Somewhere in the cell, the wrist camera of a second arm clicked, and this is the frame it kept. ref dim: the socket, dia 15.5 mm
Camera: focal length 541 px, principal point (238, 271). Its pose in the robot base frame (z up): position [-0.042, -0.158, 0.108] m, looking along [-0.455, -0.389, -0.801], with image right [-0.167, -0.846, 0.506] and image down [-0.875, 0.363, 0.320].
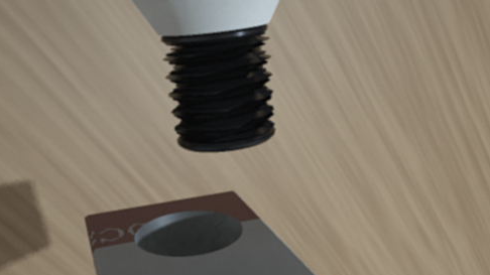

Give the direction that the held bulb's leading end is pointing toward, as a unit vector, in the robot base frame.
[-1.00, 0.05, -0.04]
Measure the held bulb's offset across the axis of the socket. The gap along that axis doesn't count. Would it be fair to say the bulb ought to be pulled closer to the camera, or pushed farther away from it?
pulled
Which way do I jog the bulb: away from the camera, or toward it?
toward
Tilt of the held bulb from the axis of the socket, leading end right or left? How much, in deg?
3 degrees right
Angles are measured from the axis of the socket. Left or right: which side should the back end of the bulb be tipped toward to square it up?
Right
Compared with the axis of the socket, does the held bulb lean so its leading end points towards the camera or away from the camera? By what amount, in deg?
1 degree towards
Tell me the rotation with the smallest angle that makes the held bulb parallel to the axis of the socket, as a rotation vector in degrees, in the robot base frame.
[0, -2, -2]
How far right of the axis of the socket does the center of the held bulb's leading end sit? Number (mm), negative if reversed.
+6.3
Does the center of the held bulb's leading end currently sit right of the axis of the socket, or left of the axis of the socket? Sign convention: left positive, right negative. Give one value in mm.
-6.3
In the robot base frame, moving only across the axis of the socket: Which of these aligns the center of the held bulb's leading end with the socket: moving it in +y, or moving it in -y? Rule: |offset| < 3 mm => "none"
+y
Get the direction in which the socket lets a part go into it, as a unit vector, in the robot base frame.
[-0.99, 0.08, -0.08]
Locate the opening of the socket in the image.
(189, 231)
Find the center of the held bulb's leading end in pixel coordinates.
(226, 139)
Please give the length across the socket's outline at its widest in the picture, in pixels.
108
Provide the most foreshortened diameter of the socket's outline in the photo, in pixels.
45
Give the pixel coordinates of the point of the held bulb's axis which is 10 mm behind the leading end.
(217, 61)
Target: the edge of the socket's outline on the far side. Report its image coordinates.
(189, 211)
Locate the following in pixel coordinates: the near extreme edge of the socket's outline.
(189, 256)
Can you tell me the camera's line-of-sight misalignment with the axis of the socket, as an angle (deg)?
66
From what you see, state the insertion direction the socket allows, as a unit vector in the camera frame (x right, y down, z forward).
[0.05, 0.87, 0.48]
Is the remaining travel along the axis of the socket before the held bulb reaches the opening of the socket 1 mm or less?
no
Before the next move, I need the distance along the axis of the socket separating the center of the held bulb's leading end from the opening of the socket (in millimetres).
12.2
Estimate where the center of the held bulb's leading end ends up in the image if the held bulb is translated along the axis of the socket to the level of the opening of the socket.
(231, 220)
